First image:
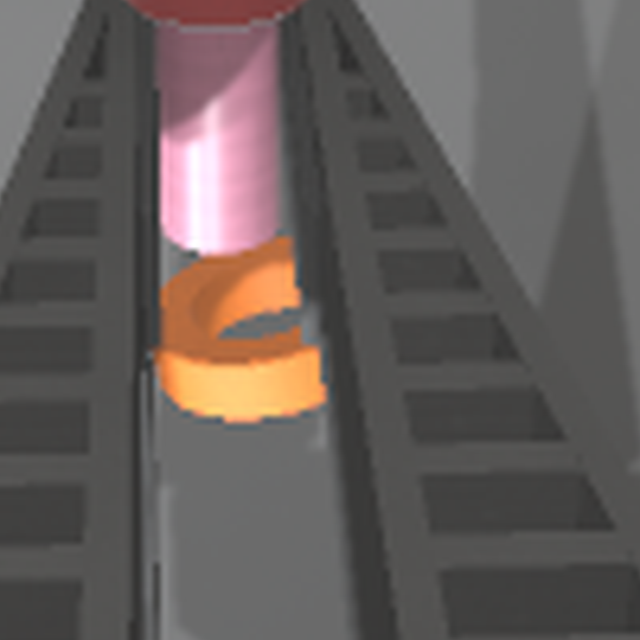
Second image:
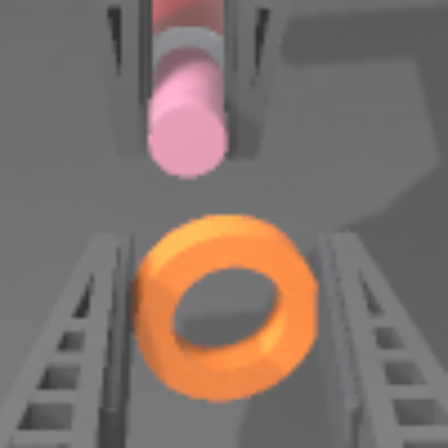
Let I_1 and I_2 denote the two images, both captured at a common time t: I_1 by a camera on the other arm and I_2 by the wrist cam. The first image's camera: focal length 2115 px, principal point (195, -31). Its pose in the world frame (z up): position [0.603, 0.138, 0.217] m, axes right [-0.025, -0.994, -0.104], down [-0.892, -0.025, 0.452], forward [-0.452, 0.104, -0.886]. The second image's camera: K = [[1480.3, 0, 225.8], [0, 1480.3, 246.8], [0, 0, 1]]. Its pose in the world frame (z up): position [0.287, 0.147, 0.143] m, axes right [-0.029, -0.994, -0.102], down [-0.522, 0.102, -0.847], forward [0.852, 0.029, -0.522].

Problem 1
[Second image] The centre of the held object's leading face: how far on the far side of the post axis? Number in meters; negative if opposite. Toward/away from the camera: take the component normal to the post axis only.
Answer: 0.0163
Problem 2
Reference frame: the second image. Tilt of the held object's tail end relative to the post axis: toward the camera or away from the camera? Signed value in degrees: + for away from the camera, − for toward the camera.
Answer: -2
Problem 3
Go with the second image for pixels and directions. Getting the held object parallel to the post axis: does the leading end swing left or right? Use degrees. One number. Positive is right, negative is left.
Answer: 11
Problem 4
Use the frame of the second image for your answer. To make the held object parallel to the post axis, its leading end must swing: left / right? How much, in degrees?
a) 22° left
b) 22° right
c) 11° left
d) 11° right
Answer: d
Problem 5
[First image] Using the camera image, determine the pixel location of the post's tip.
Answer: (220, 222)
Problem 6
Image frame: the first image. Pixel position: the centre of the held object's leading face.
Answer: (262, 297)
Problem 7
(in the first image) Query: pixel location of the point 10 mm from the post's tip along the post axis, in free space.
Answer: (221, 308)
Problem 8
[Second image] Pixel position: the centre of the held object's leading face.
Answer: (220, 297)
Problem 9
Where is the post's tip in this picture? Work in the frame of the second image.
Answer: (187, 141)
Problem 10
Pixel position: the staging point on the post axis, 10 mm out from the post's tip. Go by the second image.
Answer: (187, 169)
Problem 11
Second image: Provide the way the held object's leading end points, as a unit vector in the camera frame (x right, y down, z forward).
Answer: [-0.21, -0.43, 0.88]
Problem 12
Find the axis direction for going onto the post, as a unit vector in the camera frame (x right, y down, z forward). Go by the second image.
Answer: [-0.02, -0.47, 0.88]
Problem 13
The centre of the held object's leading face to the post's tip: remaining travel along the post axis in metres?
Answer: 0.0190 m
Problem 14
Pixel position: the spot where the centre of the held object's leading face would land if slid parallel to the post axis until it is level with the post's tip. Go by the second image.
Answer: (217, 236)
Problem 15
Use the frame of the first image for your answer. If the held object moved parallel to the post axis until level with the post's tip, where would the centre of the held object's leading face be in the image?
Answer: (261, 145)
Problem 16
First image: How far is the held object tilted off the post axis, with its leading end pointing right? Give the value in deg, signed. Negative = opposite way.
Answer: -11
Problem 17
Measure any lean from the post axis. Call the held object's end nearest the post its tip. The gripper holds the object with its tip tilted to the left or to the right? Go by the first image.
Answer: The tip is tilted to the left.
